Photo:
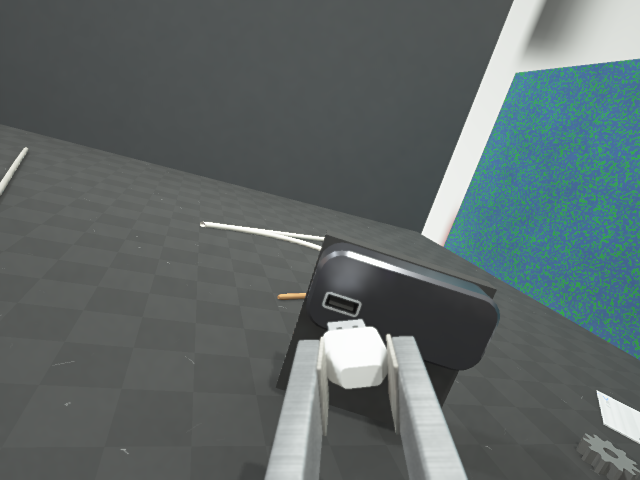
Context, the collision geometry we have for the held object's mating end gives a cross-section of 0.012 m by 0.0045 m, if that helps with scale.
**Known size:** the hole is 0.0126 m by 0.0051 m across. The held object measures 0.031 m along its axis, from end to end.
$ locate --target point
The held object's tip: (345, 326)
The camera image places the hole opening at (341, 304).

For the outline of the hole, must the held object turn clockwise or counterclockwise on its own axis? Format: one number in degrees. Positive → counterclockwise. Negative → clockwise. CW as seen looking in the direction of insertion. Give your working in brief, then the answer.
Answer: Across its tip, its midline runs from (327, 328) to (362, 325)
Matched to the hole, that would run from (328, 322) to (361, 331)
So it's rolled about 22° counterclockwise
Final answer: -22

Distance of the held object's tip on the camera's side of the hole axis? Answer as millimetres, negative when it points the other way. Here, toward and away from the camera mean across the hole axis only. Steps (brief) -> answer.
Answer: Tip at (345, 326), hole at (341, 304)
Gap along the axis ≈ 15.9 mm
Pushed straight in, it lands at (345, 307)
Its miss has a component of 3.4 px farther from the camera
Scale that way ≈ 2.43 px/mm
Offset = 3.4 / 2.43 = 1.4 mm
Final answer: -1.4

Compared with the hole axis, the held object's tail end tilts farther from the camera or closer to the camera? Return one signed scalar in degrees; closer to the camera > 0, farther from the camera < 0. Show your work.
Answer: Tip at (345, 326)
30 mm back along its center line: (360, 373)
If it were straight, that would be at (345, 380)
The difference has a component of 5.9 px closer to the camera
At about 3.4 px/mm, that's 5.9 / 3.4 = 1.7 mm
Its tail end leans asin(1.7 / 30) = 3° that way, so its tip points farther from the camera
Final answer: 3
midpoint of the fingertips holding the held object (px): (356, 366)
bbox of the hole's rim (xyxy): [324, 293, 359, 315]
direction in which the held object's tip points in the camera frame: [-0.06, -0.17, 0.98]
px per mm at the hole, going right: 2.6
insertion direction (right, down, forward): [0.07, -0.23, 0.97]
